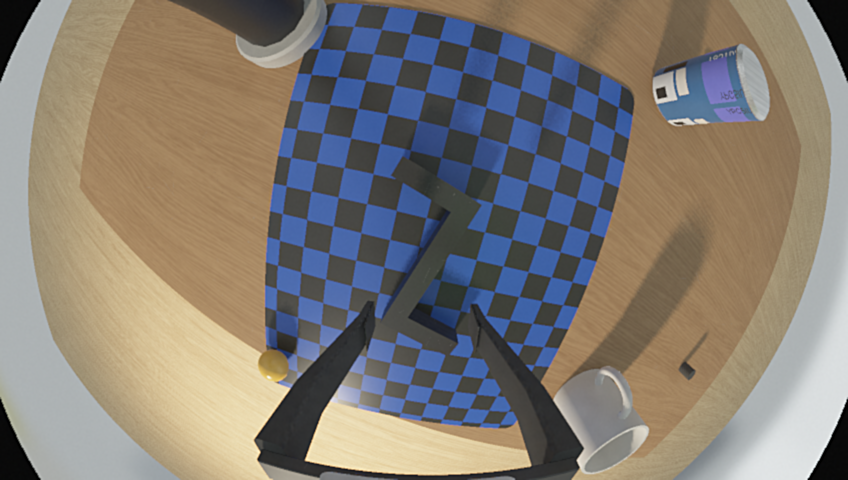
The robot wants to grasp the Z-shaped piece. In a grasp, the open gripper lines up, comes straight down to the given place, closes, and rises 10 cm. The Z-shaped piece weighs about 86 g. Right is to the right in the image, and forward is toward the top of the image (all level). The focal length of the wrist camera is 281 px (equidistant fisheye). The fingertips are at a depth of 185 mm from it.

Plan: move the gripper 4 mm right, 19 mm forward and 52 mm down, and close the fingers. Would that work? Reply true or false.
true

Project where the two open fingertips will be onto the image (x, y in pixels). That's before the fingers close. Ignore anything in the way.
[389, 262] and [466, 264]

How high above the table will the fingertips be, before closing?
11 mm
